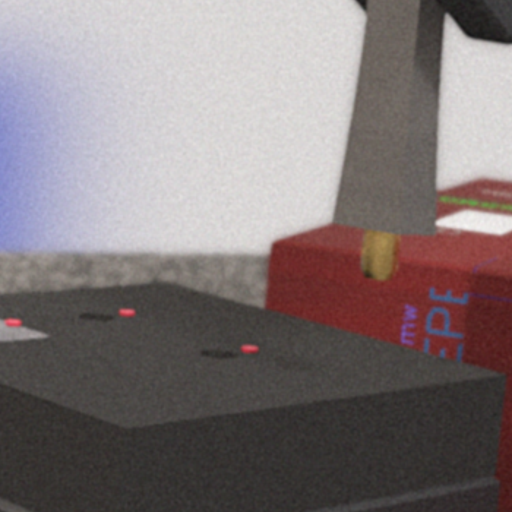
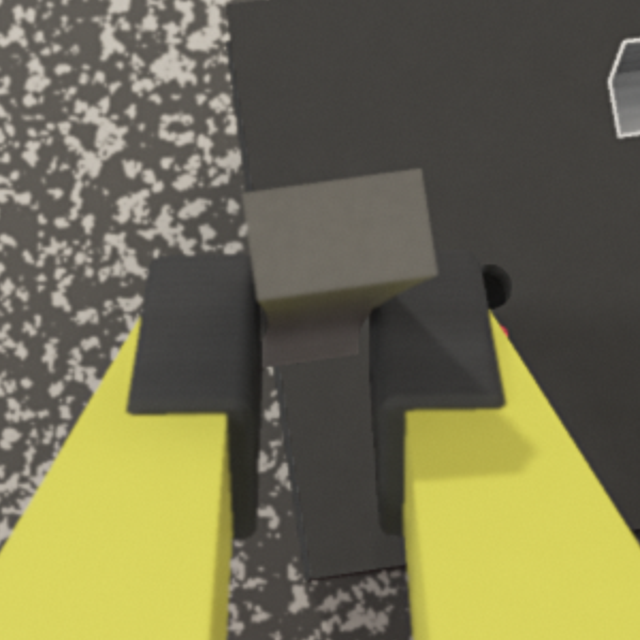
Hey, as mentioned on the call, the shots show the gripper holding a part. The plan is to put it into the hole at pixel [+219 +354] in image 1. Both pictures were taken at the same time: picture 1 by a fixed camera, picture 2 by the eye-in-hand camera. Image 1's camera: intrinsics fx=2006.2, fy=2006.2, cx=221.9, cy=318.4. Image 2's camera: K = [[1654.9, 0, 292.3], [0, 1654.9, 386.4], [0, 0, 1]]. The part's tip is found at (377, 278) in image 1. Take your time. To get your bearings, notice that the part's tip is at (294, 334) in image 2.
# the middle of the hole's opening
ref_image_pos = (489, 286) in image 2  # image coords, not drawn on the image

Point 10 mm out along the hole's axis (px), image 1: (225, 274)
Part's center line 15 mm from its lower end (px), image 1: (391, 148)
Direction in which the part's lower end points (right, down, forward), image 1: [-0.09, 0.99, 0.13]
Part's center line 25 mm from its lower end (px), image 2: (307, 306)
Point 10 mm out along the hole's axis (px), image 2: (501, 270)
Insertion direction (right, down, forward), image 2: [0.00, 0.10, 0.99]
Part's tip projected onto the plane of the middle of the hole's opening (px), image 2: (294, 351)
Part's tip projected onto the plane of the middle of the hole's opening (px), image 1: (366, 389)

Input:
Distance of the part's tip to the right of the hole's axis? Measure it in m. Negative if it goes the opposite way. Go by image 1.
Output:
0.018

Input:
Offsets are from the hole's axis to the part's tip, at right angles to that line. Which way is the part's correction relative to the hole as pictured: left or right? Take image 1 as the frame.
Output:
Left

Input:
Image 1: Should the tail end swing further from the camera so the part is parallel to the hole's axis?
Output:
No

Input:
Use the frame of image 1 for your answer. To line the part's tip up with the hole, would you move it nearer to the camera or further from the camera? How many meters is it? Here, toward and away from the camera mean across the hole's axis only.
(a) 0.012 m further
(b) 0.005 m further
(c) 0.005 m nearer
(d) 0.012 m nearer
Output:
a
